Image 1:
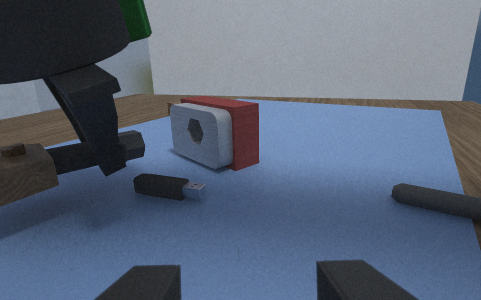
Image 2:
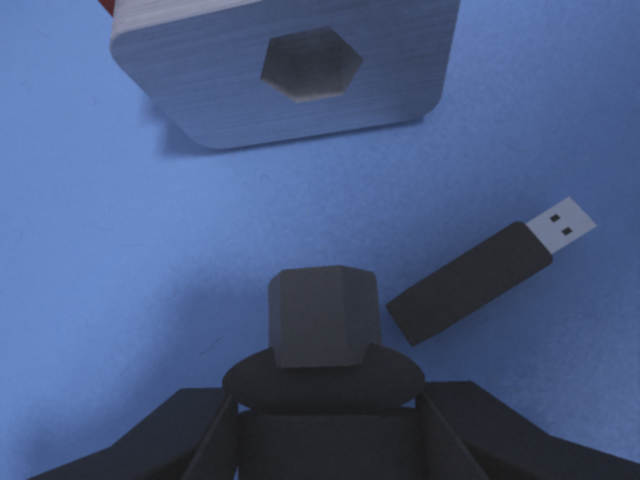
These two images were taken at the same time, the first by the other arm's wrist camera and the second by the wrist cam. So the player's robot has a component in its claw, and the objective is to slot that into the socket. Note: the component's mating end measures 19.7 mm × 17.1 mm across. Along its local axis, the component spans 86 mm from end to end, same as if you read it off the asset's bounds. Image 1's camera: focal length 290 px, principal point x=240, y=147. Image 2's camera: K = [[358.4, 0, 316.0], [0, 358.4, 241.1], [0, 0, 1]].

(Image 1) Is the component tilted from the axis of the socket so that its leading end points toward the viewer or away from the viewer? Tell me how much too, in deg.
0 deg

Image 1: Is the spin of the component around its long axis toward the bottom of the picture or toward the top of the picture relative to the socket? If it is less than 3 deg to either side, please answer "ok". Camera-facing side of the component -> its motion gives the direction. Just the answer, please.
ok

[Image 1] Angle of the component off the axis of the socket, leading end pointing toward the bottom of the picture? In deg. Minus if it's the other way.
0
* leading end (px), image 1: x=139, y=143
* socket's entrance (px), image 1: x=195, y=131
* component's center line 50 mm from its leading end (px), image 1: x=55, y=161
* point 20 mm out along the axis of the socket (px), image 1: x=172, y=136
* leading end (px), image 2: x=320, y=275
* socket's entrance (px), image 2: x=310, y=69
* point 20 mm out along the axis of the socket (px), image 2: x=314, y=153
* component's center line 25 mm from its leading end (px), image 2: x=327, y=429
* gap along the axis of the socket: 4.48 cm
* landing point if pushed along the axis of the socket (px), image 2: x=310, y=68
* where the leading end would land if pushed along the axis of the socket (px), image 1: x=195, y=131
